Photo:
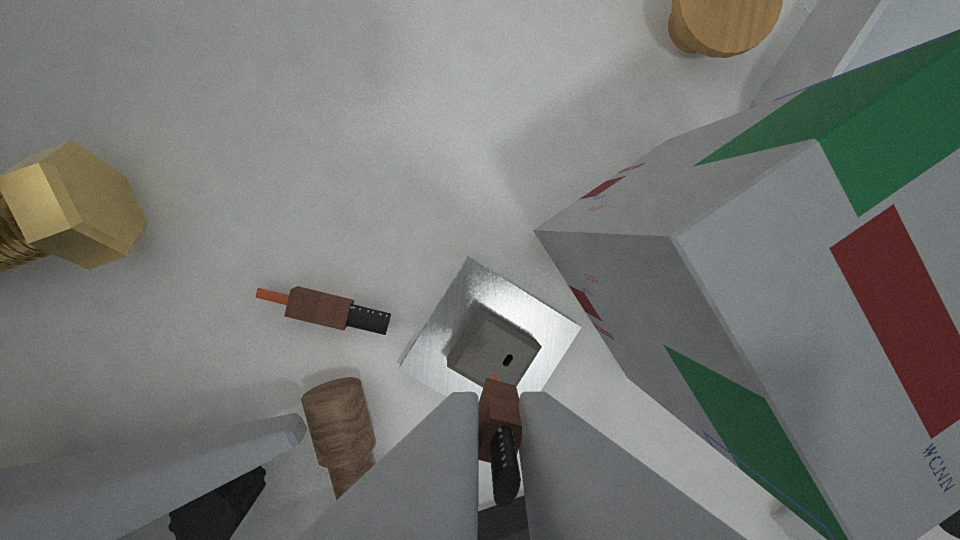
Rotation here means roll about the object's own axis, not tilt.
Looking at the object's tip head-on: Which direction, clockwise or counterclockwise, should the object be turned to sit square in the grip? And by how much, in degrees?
17° clockwise
